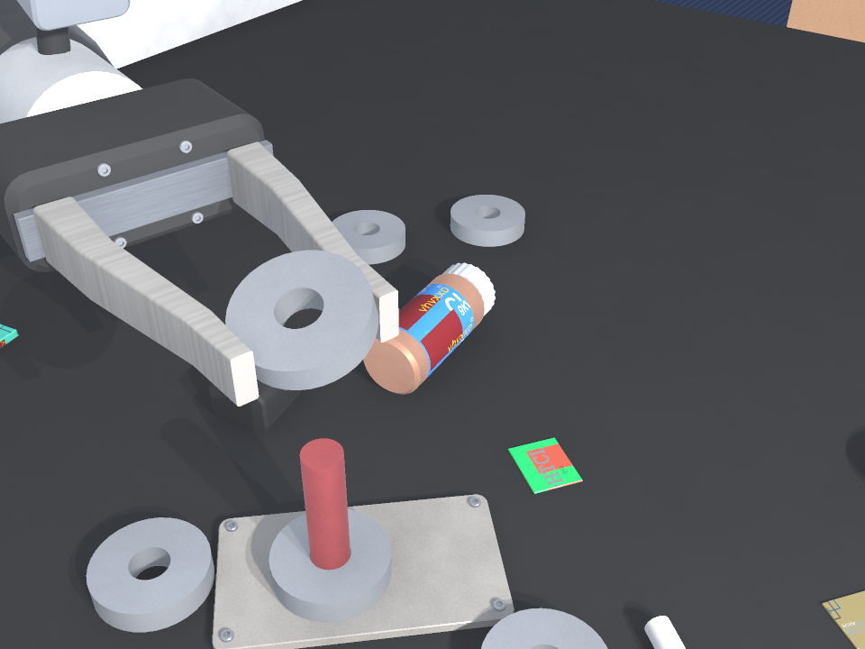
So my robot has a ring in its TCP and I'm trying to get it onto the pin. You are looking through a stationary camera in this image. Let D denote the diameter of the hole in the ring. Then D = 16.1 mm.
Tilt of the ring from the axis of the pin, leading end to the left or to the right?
right
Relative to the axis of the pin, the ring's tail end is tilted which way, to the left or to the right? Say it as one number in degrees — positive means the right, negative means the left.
-10
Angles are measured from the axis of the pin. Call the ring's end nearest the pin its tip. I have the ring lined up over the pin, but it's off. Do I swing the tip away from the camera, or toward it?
Toward the camera.
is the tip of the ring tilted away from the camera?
yes
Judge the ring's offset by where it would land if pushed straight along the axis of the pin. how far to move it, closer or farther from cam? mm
closer, 4 mm
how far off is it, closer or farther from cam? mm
farther, 4 mm
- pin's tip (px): (321, 453)
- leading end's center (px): (306, 328)
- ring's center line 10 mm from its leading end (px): (299, 310)
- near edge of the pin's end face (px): (323, 468)
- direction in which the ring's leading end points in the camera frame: [0.12, 0.58, 0.81]
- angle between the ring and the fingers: 100°
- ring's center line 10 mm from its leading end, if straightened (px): (304, 303)
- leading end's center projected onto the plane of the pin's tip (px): (317, 446)
